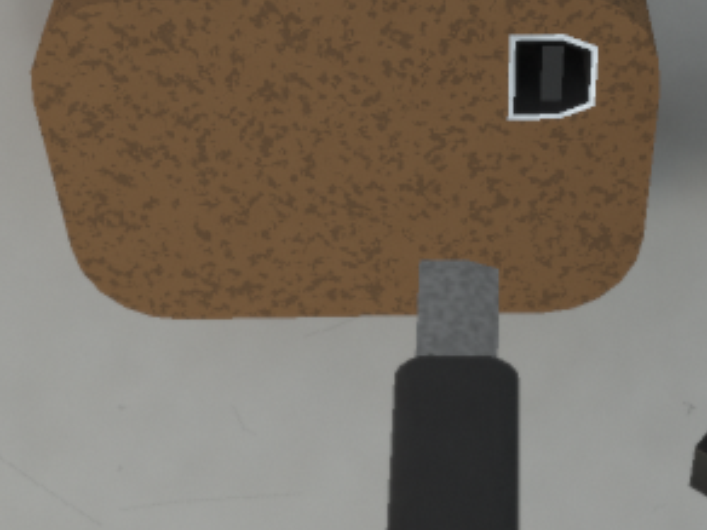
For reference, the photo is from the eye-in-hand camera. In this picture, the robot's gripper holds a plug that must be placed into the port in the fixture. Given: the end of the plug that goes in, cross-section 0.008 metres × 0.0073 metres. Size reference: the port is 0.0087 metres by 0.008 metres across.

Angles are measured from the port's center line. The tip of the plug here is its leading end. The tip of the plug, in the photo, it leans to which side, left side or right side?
right

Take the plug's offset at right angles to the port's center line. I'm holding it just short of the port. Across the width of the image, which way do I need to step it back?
To the right.

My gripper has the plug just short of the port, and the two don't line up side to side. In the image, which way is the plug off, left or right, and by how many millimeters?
Left, 10.6 mm

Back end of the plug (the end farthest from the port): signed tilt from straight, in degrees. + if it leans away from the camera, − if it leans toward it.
11°

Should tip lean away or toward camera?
away

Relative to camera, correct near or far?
Near
